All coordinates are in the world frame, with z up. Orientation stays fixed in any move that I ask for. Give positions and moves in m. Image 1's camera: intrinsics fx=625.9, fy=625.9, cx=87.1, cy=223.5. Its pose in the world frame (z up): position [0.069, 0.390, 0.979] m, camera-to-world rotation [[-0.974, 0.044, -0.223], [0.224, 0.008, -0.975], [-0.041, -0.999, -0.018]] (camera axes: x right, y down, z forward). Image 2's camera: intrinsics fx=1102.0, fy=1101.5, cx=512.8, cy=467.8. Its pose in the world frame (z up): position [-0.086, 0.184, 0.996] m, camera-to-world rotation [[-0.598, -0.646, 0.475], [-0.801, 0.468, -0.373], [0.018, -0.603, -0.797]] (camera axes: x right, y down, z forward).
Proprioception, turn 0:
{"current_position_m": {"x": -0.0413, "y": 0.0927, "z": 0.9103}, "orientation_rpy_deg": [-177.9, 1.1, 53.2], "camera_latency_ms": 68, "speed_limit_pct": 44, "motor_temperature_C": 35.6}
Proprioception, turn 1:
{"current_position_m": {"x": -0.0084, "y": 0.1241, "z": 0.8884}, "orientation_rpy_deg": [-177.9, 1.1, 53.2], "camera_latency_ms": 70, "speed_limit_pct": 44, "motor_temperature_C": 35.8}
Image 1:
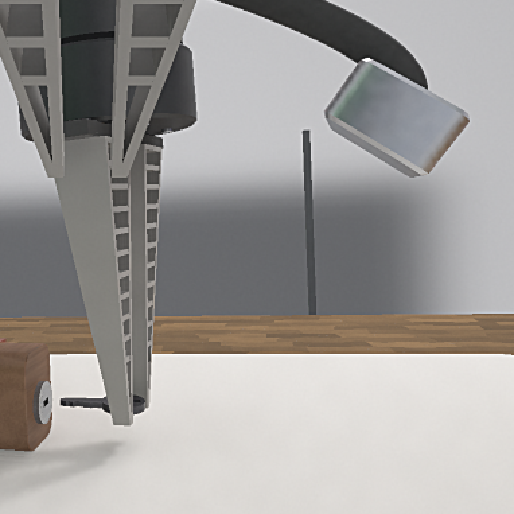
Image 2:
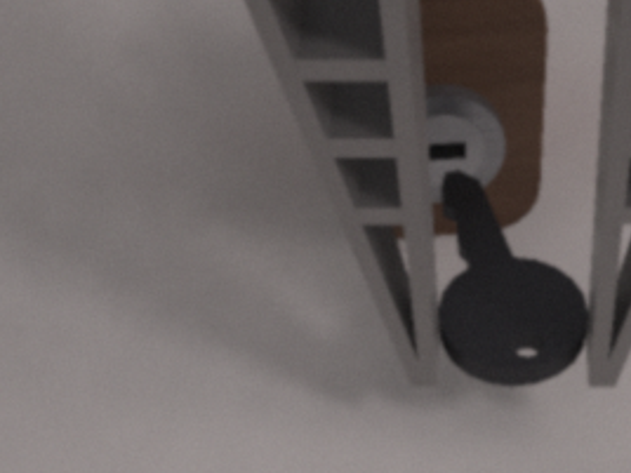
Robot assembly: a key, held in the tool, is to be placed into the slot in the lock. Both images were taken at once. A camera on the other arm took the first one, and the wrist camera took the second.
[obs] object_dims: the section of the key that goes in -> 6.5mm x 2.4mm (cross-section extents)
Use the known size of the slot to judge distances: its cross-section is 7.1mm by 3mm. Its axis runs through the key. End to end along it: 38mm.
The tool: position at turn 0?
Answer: {"x": -0.0413, "y": 0.0927, "z": 0.9103}
